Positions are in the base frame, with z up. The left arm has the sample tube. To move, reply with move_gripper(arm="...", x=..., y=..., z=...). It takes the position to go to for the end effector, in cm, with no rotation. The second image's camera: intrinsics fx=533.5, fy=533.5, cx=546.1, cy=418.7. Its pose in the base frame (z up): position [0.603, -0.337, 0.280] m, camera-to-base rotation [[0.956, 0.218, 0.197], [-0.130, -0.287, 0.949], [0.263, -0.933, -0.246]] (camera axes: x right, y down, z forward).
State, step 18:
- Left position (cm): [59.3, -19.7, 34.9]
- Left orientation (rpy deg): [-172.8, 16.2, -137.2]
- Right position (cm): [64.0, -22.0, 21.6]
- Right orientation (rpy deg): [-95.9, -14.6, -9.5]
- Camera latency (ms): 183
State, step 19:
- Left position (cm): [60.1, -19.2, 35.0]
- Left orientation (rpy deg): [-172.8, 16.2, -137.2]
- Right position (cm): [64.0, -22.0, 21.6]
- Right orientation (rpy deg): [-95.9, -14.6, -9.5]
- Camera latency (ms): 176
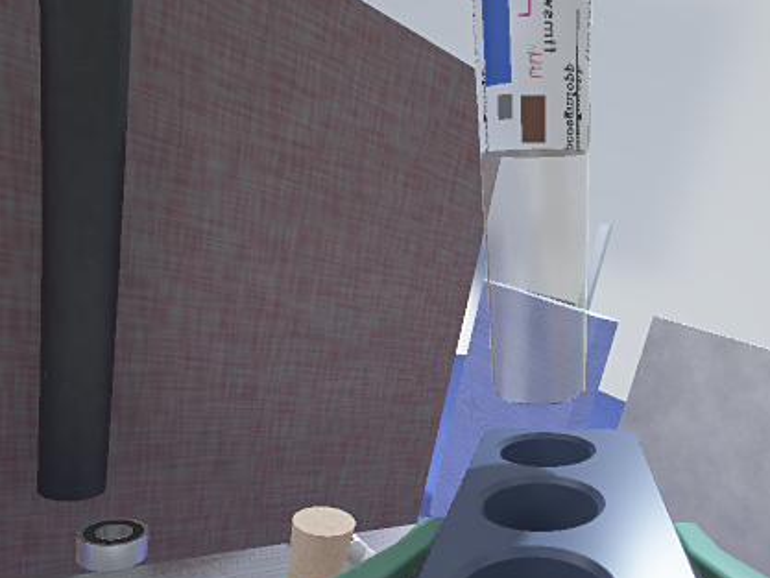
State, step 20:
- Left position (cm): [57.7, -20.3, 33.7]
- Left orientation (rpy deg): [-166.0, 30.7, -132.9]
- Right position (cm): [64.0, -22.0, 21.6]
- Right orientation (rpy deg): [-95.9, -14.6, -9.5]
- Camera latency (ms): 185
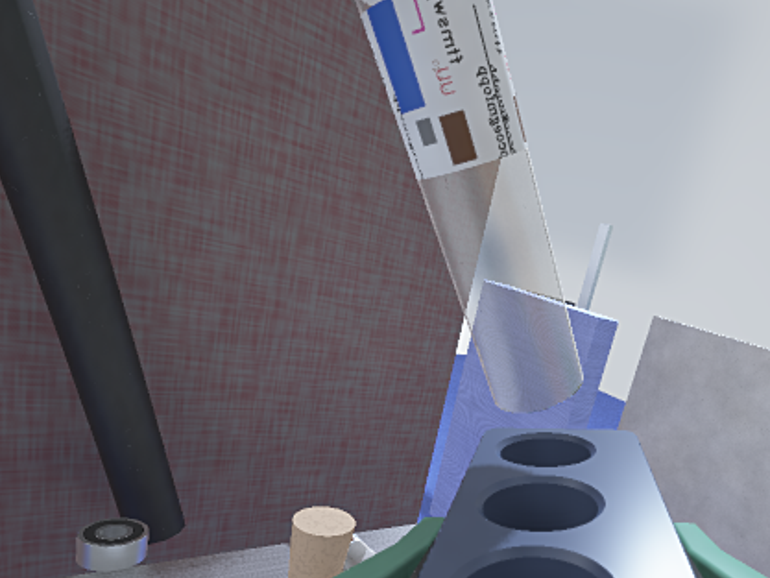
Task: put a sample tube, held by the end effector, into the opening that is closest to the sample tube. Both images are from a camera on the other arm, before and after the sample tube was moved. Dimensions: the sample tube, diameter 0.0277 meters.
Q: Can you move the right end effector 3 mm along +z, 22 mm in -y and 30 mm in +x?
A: move_gripper(arm="right", x=67.0, y=-24.2, z=21.9)
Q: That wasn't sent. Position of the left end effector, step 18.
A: [59.3, -19.7, 34.9]
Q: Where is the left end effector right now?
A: [57.7, -20.3, 33.7]
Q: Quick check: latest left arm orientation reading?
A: [-166.0, 30.7, -132.9]
